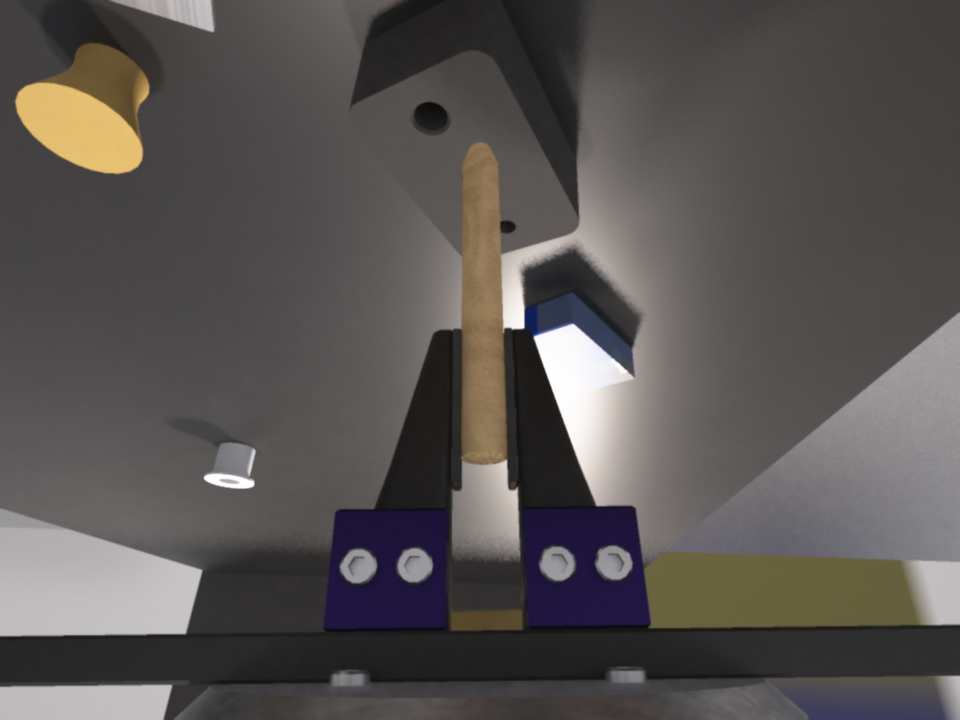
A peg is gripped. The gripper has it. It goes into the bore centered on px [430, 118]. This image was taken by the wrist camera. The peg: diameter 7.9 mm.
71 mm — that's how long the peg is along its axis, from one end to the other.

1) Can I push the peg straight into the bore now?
No. Tilt the peg's back end 3° to the left, pivoting on its tip. Shift the peg 12.0 mm to the left and 2.5 mm further from the camera. Then push it straight in.
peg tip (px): (480, 151)
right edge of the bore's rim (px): (447, 120)
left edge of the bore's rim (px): (413, 116)
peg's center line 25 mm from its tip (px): (481, 240)
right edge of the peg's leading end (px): (490, 152)
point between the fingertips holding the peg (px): (482, 335)
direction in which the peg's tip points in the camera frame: [-0.01, -0.89, 0.45]
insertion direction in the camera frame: [0.05, -0.88, 0.47]
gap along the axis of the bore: 11.4 mm
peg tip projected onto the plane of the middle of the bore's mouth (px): (482, 116)
